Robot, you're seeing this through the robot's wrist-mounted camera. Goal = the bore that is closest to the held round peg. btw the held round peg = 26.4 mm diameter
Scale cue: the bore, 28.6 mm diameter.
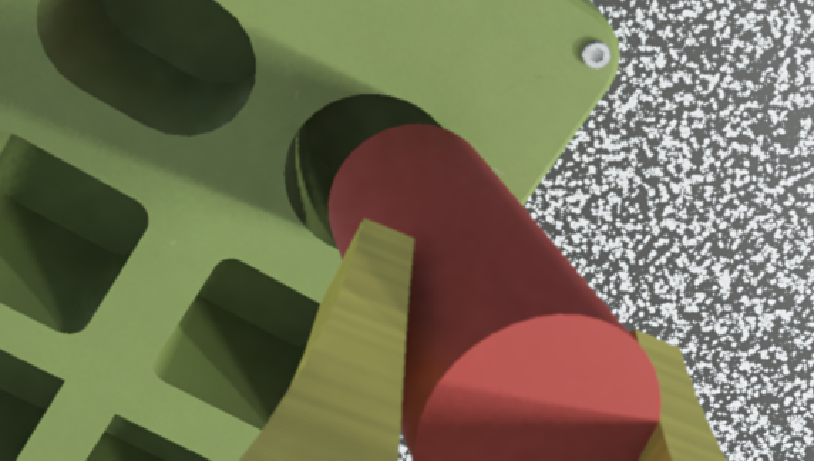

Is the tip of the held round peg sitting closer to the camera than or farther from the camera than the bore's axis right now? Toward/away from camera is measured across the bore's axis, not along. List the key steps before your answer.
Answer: Tip at (412, 203), bore at (372, 177)
Gap along the axis ≈ 6.8 mm
Pushed straight in, it lands at (412, 187)
Its miss has a component of 6.5 px farther from the camera
Scale that way ≈ 5.67 px/mm
Offset = 6.5 / 5.67 = 1.1 mm
Final answer: farther

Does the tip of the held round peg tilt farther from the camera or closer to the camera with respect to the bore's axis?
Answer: farther

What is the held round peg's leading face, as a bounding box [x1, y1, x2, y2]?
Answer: [328, 124, 491, 278]

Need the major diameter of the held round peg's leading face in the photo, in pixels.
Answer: 167 px

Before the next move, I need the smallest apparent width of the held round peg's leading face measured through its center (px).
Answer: 149 px

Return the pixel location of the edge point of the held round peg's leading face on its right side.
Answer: (491, 202)

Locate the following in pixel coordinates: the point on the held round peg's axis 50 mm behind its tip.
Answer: (508, 372)

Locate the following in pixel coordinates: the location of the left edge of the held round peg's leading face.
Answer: (328, 204)

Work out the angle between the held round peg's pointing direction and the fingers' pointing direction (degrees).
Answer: 18 deg

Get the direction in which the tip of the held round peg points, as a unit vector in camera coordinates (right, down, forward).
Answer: [-0.29, -0.31, 0.91]

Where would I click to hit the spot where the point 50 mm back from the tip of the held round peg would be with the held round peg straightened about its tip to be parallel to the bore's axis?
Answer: (406, 383)

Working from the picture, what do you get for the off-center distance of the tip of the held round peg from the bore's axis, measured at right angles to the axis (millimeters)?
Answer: 6.7 mm
